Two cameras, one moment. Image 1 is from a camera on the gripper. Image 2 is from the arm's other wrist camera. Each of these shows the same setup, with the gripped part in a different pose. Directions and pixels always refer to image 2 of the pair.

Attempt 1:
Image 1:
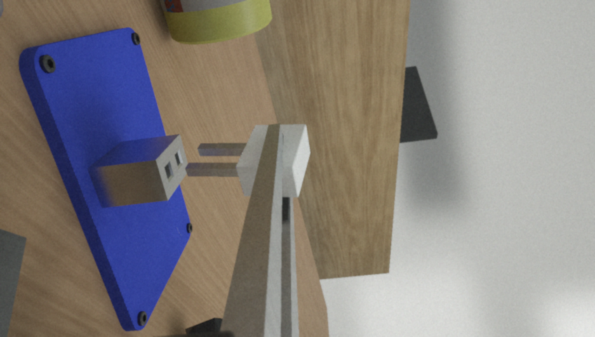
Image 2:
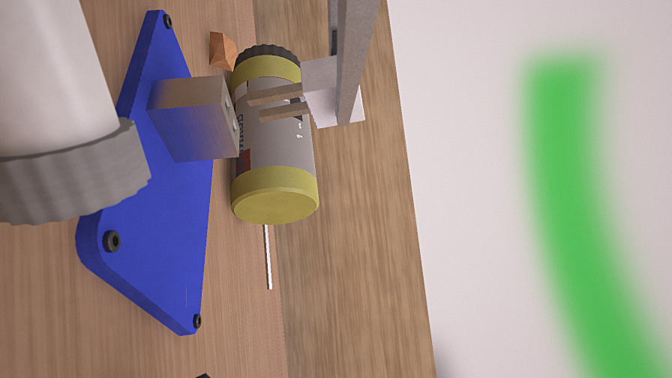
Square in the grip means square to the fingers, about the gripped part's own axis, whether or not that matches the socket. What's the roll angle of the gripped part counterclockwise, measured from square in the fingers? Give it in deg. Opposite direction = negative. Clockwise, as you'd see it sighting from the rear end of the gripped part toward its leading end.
0

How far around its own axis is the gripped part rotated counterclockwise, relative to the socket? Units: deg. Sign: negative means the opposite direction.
15

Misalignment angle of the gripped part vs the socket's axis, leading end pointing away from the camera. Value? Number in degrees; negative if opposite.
9
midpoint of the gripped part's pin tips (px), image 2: [254, 108]
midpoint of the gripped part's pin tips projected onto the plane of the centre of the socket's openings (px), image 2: [230, 110]

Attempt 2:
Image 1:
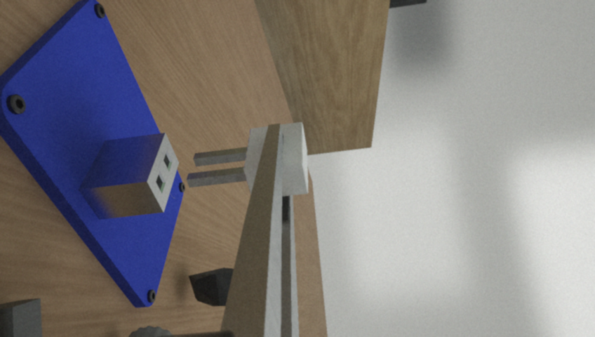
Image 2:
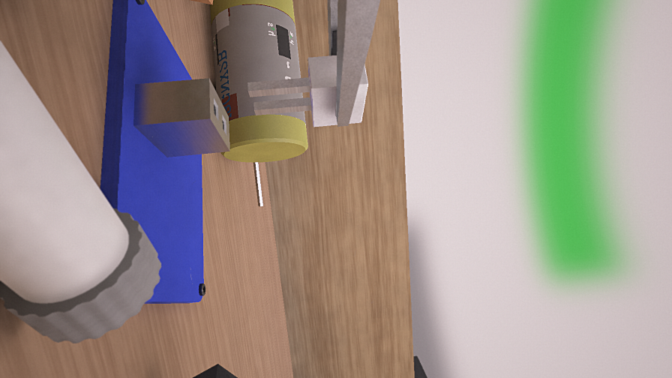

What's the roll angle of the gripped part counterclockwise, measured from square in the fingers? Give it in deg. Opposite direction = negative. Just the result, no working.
0

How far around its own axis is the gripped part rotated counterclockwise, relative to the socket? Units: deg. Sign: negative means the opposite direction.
-4

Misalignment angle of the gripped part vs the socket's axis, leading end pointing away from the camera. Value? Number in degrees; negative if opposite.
0
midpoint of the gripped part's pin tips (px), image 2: [251, 99]
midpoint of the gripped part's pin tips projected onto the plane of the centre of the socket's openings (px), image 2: [216, 102]

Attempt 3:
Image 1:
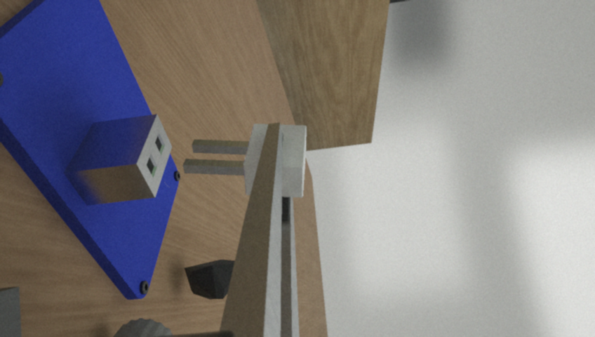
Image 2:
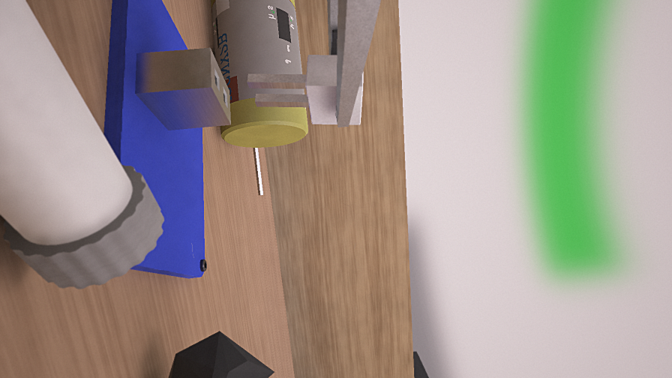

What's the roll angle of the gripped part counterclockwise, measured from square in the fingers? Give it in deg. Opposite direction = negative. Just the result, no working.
0

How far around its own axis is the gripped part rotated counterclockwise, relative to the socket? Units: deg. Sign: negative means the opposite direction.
-4

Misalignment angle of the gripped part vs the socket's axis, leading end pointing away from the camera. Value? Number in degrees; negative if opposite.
8
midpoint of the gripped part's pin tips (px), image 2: [252, 91]
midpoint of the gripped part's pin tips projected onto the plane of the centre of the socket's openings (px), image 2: [221, 93]

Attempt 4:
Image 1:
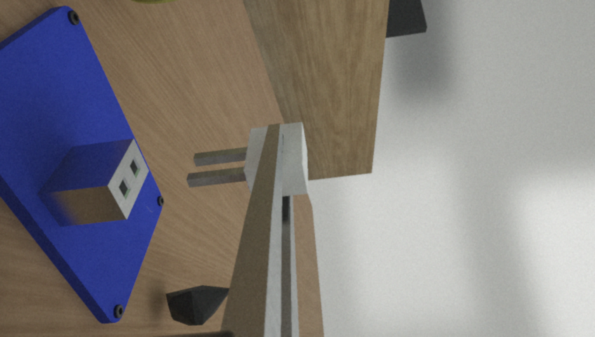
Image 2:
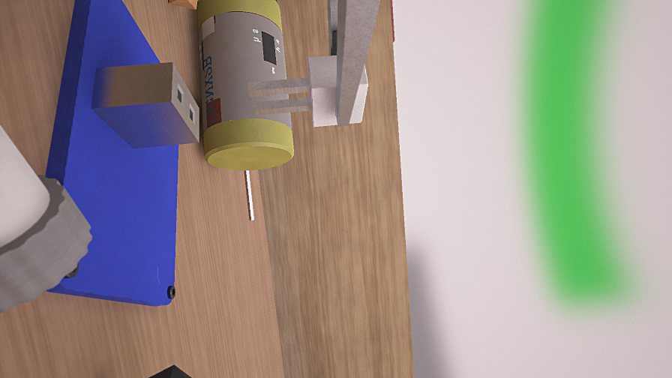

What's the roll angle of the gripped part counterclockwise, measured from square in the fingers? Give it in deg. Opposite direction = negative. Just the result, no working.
0

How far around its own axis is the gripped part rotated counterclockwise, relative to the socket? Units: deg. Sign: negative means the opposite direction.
0

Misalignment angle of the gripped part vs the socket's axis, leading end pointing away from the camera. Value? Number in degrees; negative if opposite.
0
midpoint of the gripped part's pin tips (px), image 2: [251, 99]
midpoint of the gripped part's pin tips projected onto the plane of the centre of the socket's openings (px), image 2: [187, 105]

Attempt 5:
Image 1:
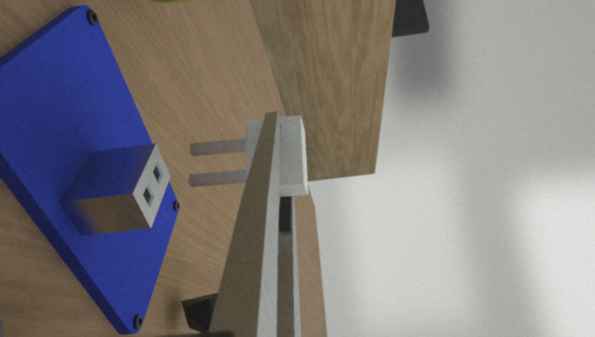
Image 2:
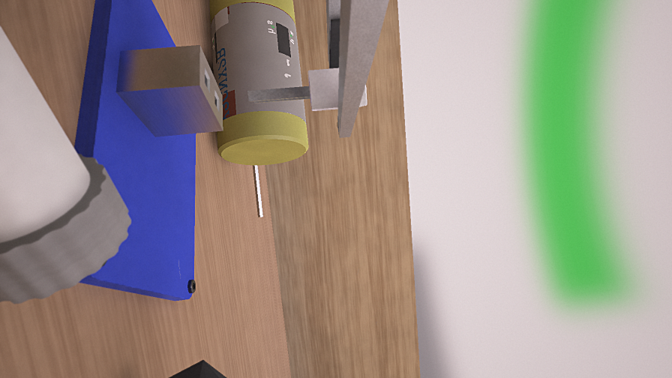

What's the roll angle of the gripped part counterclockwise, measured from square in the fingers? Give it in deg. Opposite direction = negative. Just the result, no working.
32

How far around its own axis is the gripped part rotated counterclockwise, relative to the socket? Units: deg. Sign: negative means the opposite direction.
32

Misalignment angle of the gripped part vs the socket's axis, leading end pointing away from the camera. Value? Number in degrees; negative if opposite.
2
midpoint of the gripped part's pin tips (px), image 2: [251, 97]
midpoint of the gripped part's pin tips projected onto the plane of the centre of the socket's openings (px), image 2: [217, 100]
